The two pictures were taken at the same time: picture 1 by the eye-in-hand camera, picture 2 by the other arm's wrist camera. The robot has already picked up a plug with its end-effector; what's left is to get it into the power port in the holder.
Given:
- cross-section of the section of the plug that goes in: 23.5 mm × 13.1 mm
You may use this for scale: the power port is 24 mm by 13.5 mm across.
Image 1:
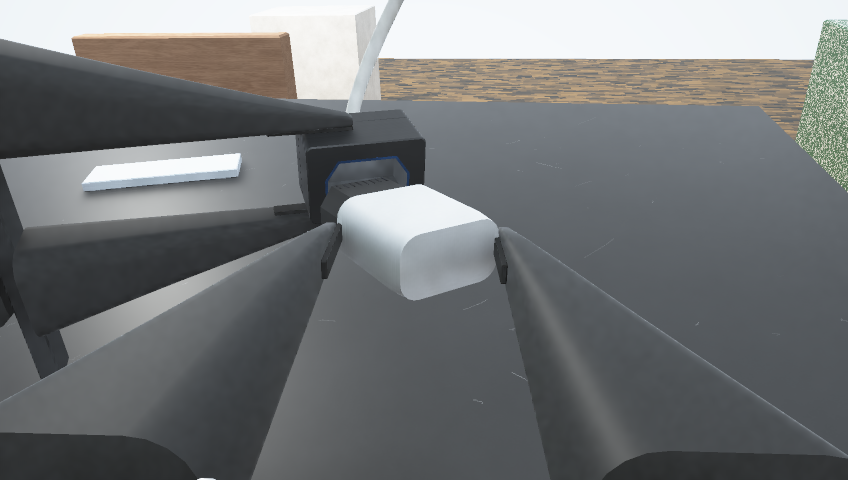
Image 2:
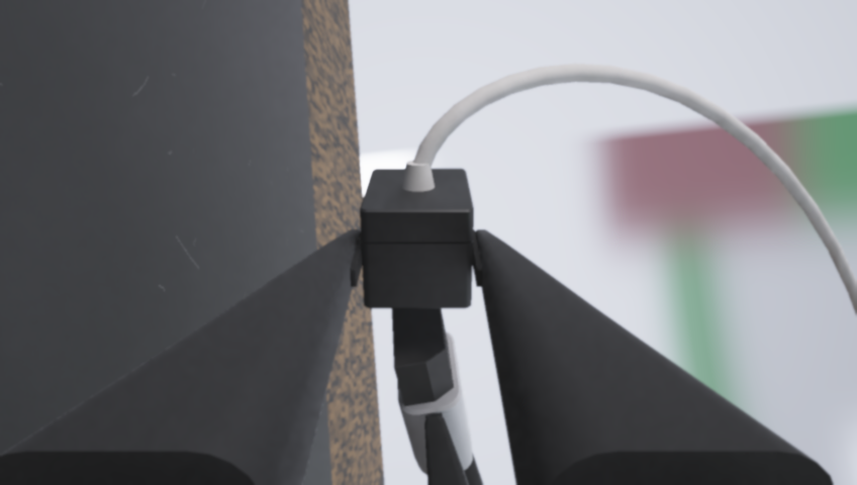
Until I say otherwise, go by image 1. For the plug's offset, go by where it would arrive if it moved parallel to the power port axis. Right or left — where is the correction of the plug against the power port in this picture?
Right

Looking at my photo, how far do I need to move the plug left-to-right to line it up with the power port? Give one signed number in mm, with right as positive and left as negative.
+5 mm

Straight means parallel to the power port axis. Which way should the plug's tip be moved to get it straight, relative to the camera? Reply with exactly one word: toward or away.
toward

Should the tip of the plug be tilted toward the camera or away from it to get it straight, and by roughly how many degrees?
Toward the camera, 3°

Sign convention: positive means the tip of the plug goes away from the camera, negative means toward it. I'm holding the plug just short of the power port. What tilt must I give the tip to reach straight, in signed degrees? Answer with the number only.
-3

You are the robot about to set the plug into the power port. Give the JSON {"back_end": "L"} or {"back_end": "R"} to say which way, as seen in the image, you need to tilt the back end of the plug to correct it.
{"back_end": "L"}

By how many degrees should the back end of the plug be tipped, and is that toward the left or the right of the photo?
18°, toward the left.

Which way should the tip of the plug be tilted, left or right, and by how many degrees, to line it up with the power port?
Right, 18 degrees

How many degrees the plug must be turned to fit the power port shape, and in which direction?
3° counterclockwise
